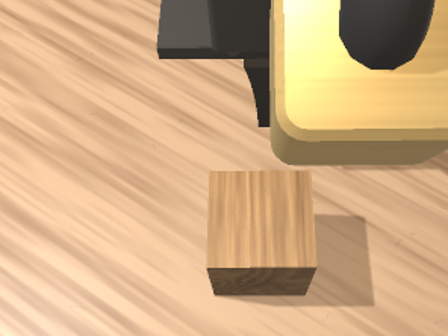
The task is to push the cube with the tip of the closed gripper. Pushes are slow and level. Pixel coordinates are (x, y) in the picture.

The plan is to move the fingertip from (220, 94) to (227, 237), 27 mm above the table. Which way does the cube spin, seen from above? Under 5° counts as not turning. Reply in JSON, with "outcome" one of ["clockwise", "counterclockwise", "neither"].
{"outcome": "counterclockwise"}
